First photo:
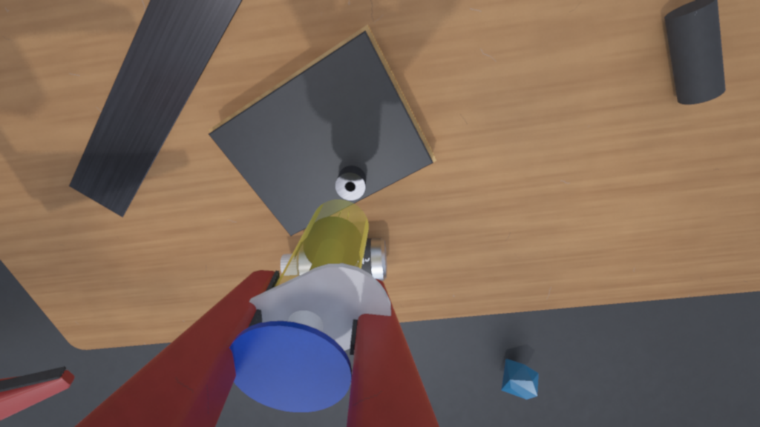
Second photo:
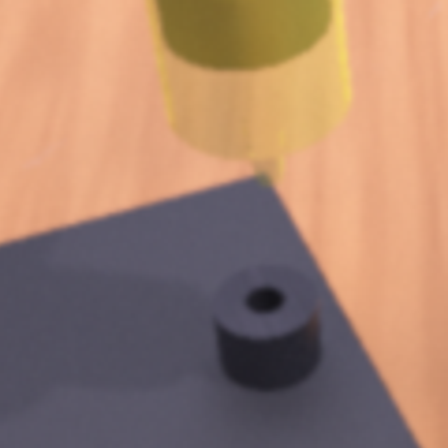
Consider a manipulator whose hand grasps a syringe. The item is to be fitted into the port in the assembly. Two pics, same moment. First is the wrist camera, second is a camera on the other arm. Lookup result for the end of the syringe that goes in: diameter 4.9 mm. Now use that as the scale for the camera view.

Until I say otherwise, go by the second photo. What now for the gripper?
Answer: Swing the syringe's back end 2.1 degrees right, pivoting on its tip. Shift the syringe 2 mm left and 1 mm away from the camera. Then guide it straight in.
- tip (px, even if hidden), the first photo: (345, 211)
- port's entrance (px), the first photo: (350, 186)
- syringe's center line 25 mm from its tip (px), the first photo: (335, 239)
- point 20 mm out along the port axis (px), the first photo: (345, 203)
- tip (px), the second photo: (269, 176)
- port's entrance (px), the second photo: (265, 300)
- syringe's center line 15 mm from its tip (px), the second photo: (257, 89)
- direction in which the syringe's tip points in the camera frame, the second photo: [0.07, 0.75, 0.66]
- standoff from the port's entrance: 23 mm
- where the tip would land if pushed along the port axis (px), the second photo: (282, 302)
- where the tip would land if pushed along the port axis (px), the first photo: (350, 191)
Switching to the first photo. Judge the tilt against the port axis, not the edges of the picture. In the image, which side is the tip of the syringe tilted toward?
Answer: Right
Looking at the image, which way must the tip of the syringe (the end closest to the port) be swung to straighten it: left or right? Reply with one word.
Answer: left
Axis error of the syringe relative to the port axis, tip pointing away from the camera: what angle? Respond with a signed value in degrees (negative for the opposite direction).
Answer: 1.0
